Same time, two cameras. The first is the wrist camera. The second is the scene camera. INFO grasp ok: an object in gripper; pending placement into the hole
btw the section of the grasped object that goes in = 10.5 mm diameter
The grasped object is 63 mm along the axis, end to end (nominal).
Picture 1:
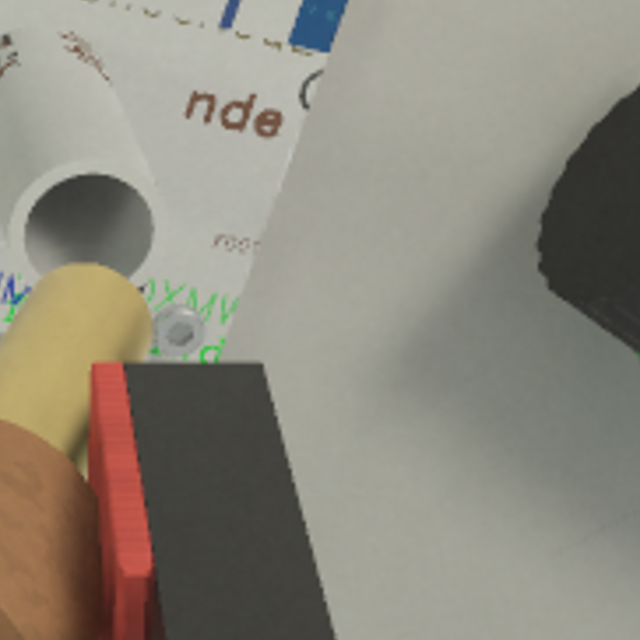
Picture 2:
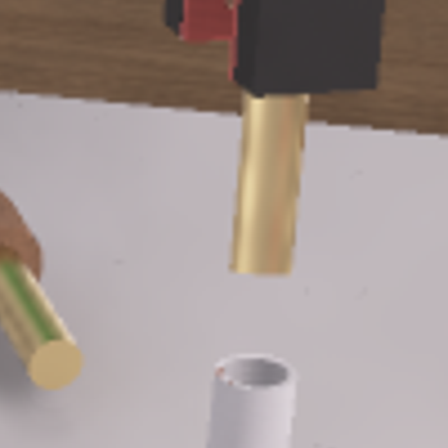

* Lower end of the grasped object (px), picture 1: (86, 326)
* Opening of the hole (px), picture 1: (89, 233)
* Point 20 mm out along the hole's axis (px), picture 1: (127, 338)
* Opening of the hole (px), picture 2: (256, 372)
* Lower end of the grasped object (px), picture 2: (260, 272)
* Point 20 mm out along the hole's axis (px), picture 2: (268, 264)
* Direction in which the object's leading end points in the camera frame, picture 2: [-0.06, 0.97, 0.24]
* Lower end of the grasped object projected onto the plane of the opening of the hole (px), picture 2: (249, 365)
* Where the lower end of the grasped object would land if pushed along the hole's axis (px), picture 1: (56, 236)

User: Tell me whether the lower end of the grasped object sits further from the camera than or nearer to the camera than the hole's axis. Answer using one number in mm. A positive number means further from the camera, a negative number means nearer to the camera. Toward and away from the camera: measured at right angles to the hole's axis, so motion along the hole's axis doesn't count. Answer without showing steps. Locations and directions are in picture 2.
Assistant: 3

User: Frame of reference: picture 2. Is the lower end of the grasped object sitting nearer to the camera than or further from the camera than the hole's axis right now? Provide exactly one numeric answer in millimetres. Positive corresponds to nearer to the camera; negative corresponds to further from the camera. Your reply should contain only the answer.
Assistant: -3

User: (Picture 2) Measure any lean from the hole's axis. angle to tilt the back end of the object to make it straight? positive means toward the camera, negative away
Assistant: +20°

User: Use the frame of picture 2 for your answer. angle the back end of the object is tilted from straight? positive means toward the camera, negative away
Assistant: -20°

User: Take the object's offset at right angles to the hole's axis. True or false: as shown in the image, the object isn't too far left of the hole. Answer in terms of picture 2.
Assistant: False

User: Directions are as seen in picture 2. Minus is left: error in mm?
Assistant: -1 mm

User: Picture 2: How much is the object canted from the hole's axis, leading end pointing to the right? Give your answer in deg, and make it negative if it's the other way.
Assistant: 1
